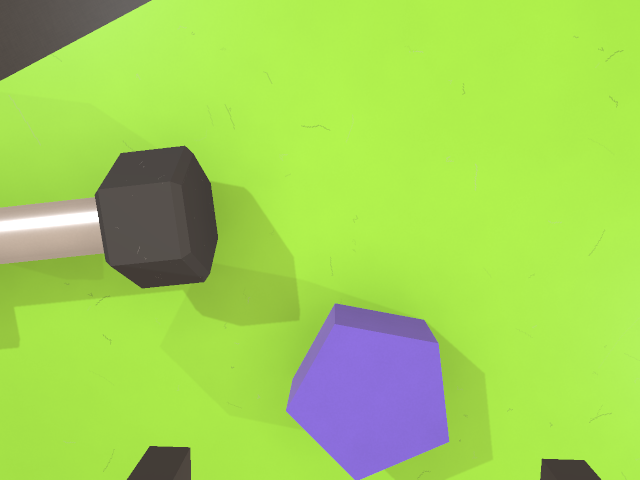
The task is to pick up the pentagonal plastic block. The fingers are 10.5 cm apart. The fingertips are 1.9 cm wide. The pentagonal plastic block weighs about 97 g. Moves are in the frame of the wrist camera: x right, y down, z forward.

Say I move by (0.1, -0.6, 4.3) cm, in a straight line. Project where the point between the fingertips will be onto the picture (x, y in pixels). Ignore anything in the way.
(357, 412)

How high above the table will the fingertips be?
4.8 cm

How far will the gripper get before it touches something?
All the way

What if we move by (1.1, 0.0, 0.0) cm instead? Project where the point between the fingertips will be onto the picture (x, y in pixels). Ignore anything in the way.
(398, 479)

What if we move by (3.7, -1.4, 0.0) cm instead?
(486, 433)
